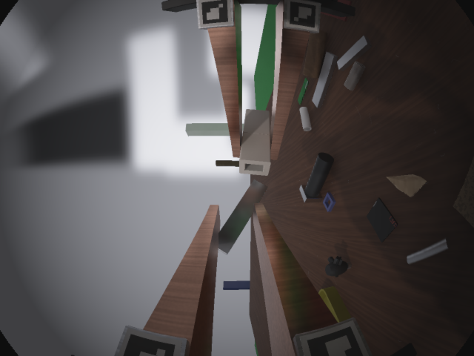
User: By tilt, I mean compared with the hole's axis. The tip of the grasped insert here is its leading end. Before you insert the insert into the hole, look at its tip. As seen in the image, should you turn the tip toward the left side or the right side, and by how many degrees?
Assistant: The left side, 24 degrees
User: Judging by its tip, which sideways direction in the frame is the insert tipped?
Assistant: Right
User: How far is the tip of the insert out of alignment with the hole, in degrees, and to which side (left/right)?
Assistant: 24 degrees, right
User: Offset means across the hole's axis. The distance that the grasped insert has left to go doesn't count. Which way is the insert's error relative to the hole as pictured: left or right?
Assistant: Right
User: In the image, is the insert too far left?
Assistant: No
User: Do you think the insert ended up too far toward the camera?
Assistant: No
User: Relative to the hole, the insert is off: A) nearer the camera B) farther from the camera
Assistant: B
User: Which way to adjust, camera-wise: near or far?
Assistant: Near.
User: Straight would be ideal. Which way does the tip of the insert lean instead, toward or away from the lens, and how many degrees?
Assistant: Away from the lens, 3°
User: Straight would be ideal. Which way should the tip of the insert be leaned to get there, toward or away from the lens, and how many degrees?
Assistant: Toward the lens, 3°
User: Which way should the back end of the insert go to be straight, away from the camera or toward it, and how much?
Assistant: Away from the camera, 3 degrees.
